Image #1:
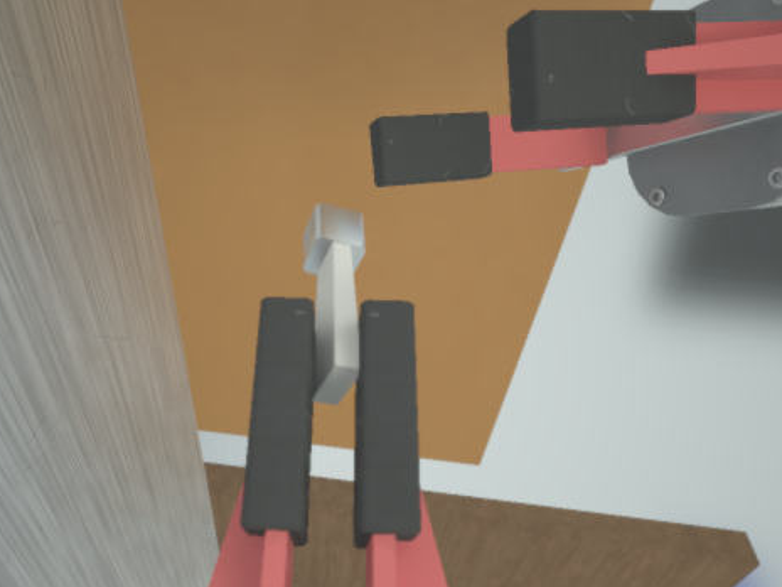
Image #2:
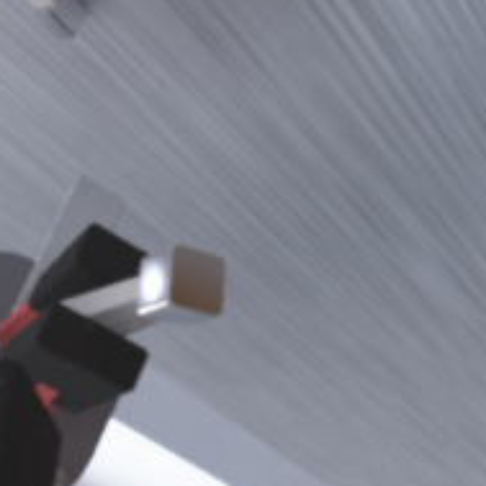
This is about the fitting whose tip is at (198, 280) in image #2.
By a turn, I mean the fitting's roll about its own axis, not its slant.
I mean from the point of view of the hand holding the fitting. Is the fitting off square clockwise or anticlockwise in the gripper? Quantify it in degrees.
Clockwise, 18.8 degrees
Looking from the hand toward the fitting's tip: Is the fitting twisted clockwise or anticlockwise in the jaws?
Clockwise
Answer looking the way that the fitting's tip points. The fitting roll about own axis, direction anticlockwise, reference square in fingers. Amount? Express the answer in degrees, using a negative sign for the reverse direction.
-18.8
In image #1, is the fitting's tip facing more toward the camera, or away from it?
Away
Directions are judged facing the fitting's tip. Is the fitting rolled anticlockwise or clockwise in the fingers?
Anticlockwise
